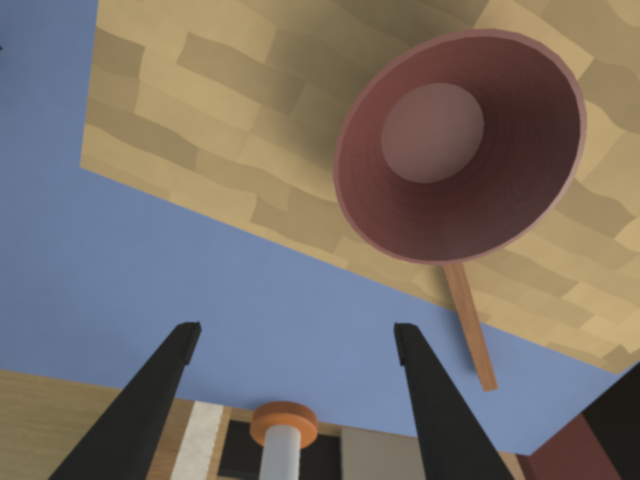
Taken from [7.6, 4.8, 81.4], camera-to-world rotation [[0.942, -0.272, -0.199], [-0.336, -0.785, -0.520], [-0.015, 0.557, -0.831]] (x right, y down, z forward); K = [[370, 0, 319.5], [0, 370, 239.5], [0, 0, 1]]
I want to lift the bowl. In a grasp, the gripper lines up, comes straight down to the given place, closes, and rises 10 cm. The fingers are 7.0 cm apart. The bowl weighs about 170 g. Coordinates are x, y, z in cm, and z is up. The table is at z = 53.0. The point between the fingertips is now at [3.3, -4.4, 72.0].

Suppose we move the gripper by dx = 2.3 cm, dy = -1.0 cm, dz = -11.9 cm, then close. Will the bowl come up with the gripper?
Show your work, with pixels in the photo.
Open fingertips: [293, 187] and [404, 186]
Their height above the table: 7.1 cm
Way in: clear.
Between the pads: nothing. They close 0.6 cm short of it.
Answer: No

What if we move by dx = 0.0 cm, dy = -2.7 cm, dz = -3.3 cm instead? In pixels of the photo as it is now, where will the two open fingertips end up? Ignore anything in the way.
[249, 310] and [396, 311]

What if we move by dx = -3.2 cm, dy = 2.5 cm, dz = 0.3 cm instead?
[77, 304] and [283, 304]

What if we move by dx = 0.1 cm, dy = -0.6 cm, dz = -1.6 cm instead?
[221, 306] and [393, 306]

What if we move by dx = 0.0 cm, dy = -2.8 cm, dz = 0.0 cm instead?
[236, 372] and [410, 373]
